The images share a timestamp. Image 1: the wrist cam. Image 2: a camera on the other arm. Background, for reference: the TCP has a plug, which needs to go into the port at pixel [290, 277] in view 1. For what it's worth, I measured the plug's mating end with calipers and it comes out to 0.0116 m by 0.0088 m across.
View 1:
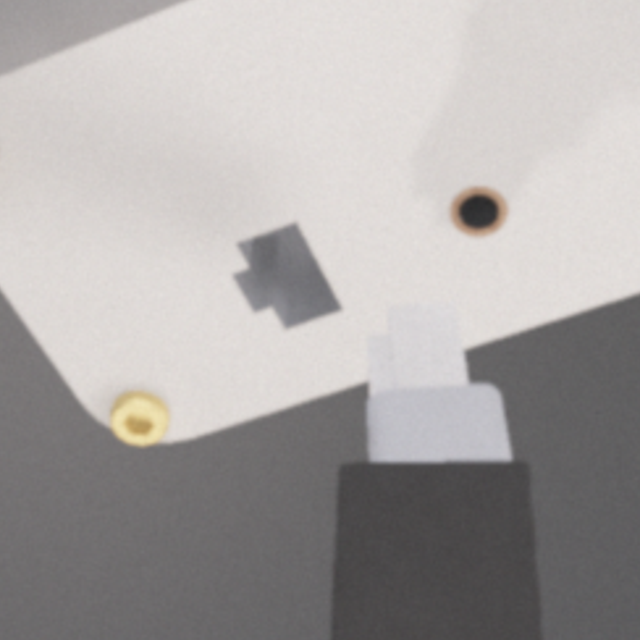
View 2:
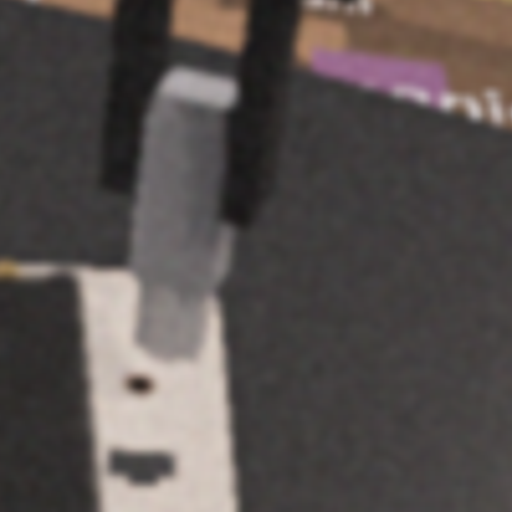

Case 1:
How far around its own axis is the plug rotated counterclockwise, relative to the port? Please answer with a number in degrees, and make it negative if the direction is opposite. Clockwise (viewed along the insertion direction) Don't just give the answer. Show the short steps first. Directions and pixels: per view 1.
Across its tip, its midline runs from (378, 353) to (466, 348)
Matched to the port, that would run from (382, 366) to (463, 335)
So it's rolled about 21° clockwise
So: -21
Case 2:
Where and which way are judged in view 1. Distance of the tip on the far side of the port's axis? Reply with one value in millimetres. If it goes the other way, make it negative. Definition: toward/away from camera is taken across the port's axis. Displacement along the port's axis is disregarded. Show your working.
View 1: tip at (422, 351), port at (290, 277)
View 2: tip at (169, 346), port at (142, 463)
Let g be the gap along the axis, d the offset away from view 1's camera, and s the offset to the right in view 1
s ≈ 14.0 mm
In view 1 it looks 5.8 mm out along the axis: 0.57 g + 0.82 d - 0.06 s = 5.8
In view 2 it looks 21.1 mm out along the axis: 0.74 g - 0.23 d + 0.63 s = 21.1
Solving: g = 15.7 mm, d = -2.8 mm
So: -2.8
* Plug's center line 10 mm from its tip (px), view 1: (430, 412)
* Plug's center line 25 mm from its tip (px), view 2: (185, 223)
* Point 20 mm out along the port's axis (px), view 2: (153, 375)
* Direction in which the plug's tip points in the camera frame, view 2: [-0.04, 0.76, 0.64]
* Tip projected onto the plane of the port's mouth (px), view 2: (160, 413)
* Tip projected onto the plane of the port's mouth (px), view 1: (422, 262)
